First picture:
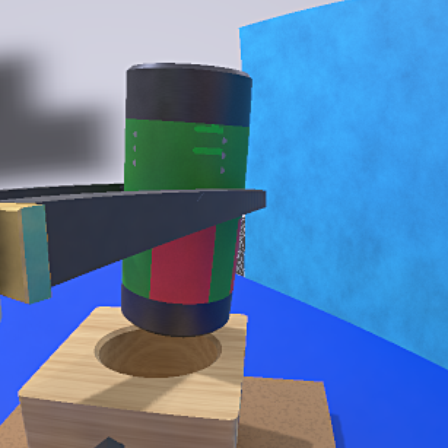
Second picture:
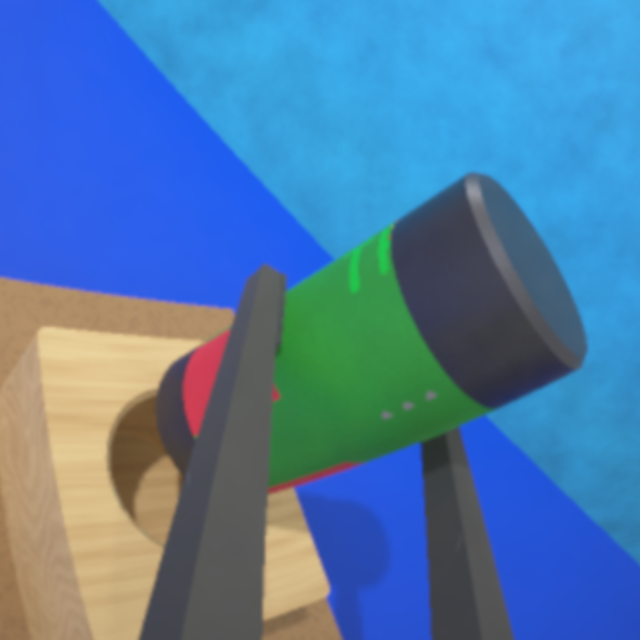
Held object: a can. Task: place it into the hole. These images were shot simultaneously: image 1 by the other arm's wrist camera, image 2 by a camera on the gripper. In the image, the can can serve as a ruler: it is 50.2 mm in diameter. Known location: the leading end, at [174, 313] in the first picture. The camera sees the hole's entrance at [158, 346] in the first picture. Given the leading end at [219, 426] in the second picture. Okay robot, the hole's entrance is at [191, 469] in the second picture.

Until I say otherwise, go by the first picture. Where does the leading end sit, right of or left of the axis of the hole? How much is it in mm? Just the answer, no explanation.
right, 8.0 mm
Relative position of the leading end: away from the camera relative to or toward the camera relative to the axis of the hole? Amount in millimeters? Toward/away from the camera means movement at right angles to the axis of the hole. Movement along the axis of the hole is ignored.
away, 9.0 mm
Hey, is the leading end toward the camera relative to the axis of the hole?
no
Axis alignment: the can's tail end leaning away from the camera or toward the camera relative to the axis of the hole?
toward
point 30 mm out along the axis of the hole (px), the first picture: [156, 283]
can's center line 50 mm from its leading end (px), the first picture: [182, 206]
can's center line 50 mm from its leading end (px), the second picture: [340, 370]
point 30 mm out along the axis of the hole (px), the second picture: [244, 442]
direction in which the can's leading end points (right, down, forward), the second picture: [-0.74, 0.54, 0.40]
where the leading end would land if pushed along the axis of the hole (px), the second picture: [199, 438]
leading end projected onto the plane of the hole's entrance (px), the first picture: [175, 338]
